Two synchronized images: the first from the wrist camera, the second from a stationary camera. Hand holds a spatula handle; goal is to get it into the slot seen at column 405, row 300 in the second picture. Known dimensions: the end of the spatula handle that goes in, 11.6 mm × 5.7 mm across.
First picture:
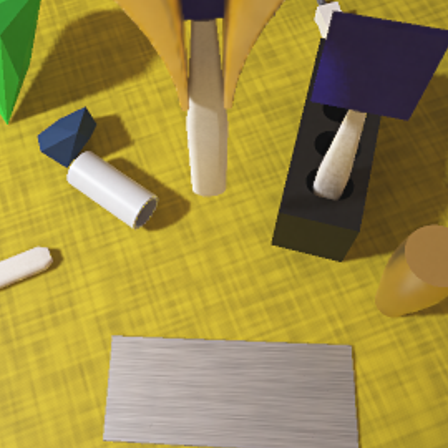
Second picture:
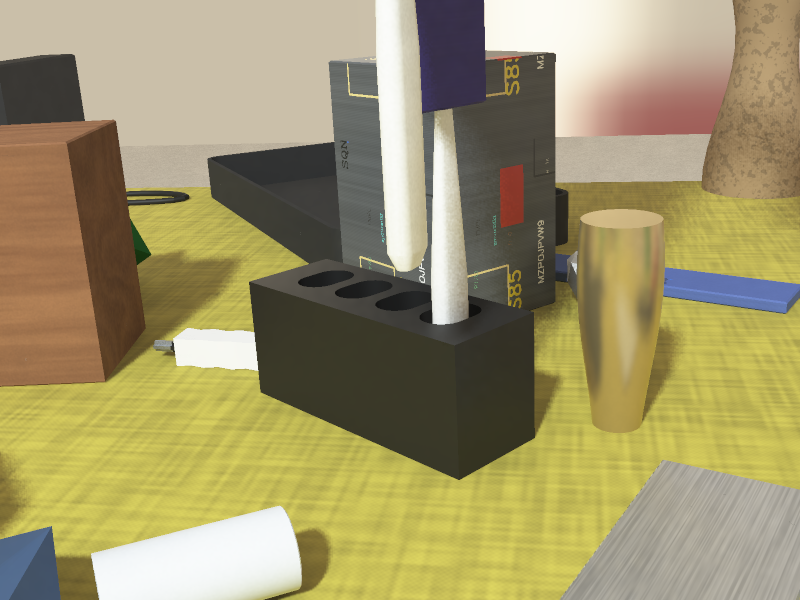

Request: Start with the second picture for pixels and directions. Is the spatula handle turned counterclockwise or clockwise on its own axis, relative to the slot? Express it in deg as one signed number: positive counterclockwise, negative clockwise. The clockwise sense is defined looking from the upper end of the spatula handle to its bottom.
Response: 17
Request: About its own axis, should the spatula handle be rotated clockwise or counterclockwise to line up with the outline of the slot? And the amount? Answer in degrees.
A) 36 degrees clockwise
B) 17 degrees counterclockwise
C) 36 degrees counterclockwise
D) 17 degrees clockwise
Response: D
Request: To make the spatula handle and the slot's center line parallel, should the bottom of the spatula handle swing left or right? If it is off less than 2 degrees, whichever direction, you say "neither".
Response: neither
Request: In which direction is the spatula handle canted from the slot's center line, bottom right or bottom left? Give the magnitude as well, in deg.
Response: 0 degrees
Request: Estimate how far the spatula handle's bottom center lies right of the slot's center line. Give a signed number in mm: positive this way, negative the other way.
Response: 1.2
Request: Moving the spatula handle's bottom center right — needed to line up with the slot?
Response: No
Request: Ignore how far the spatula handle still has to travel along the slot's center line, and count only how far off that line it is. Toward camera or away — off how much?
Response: 61.1 mm toward the camera.
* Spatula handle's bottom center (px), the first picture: (209, 191)
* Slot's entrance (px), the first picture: (337, 146)
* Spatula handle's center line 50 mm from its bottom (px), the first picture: (206, 115)
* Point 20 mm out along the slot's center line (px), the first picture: (347, 120)
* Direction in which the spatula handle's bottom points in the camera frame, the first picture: [0.08, 0.41, 0.91]
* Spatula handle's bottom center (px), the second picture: (408, 266)
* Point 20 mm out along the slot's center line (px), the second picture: (401, 232)
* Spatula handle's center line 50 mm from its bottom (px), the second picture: (396, 22)
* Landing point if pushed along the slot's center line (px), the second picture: (414, 387)
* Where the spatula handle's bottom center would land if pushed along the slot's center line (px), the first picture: (210, 221)
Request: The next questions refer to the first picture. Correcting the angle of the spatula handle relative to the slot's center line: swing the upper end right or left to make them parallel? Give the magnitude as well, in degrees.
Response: 0 degrees
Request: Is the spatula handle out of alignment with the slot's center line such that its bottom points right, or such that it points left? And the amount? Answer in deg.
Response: 0 degrees
